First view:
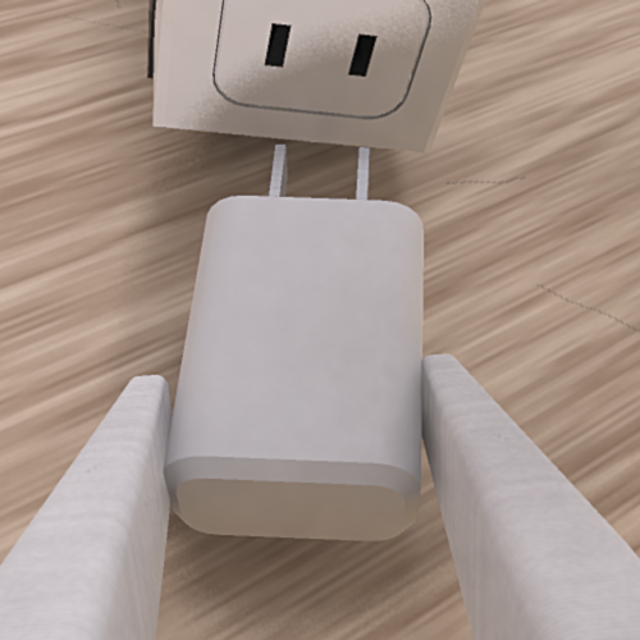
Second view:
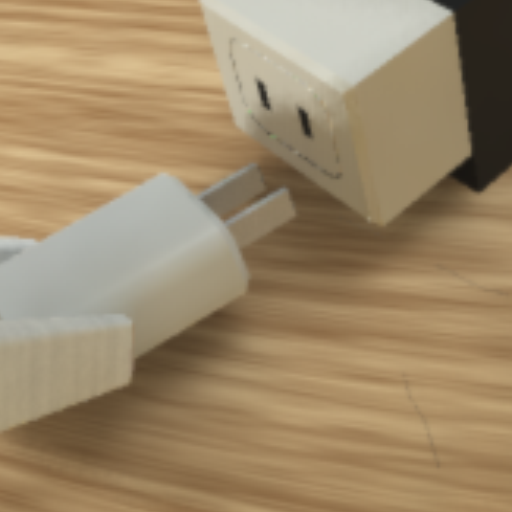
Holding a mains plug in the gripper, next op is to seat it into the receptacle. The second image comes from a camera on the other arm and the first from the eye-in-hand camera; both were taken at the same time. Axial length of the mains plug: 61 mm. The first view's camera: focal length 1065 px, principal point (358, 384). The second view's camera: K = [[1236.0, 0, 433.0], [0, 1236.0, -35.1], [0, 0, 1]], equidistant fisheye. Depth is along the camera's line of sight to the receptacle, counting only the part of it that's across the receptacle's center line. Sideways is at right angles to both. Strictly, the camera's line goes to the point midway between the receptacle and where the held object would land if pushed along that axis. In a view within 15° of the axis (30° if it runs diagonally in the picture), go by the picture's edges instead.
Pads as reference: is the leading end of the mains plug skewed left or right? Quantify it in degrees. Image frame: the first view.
Right, 7.9°
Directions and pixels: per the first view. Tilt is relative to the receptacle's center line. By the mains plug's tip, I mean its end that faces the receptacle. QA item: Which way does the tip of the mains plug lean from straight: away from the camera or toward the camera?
The tip leans 2.2° away from the camera.
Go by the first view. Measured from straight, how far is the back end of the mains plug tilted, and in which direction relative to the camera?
2.2°, toward the camera
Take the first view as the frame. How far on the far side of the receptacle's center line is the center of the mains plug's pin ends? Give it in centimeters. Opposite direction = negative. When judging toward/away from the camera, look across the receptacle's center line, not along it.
1.43
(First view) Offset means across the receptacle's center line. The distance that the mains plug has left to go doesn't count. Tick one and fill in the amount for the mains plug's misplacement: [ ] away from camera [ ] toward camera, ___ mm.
Away from camera, 14.3 mm
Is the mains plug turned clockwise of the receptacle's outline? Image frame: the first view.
No.
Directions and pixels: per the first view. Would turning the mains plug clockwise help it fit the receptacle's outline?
Yes.
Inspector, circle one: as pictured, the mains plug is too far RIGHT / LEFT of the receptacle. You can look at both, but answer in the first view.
Left
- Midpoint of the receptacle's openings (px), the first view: (320, 50)
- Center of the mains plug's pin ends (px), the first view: (323, 159)
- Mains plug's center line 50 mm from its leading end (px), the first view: (298, 433)
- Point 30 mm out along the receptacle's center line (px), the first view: (337, 201)
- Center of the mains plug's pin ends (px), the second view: (276, 187)
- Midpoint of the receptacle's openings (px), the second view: (283, 108)
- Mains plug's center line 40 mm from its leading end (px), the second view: (101, 290)
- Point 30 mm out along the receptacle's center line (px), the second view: (161, 196)
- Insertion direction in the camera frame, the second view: [0.70, -0.49, 0.53]
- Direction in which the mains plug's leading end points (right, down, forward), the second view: [0.79, -0.43, 0.44]
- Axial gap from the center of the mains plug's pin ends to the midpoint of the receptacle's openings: 0.78 cm
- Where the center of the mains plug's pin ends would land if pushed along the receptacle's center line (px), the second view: (305, 165)
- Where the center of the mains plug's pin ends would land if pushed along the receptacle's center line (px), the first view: (319, 124)
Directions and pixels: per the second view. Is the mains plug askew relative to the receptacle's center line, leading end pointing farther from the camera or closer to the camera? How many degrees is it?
Closer, 5.5°
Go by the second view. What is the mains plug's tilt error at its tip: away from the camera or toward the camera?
The tip is off by 5.5° toward the camera.
